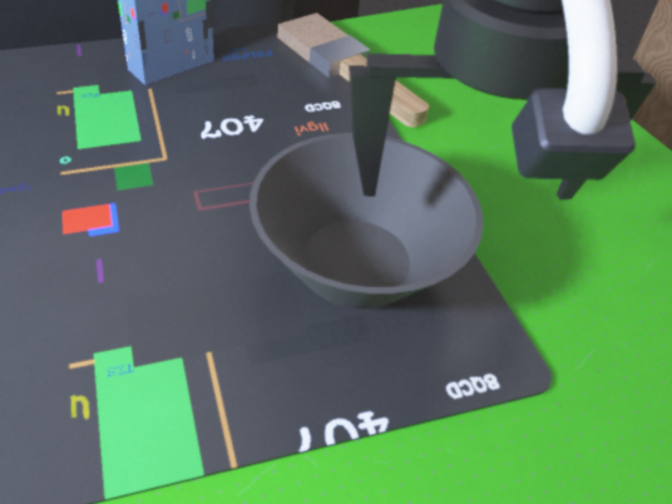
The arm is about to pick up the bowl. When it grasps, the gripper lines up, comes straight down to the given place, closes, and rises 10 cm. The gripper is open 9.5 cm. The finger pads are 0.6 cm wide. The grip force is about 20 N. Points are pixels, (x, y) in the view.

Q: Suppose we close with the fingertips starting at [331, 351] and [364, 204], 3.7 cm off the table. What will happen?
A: It swings in the fingers, since they grip too far from its center of mass.
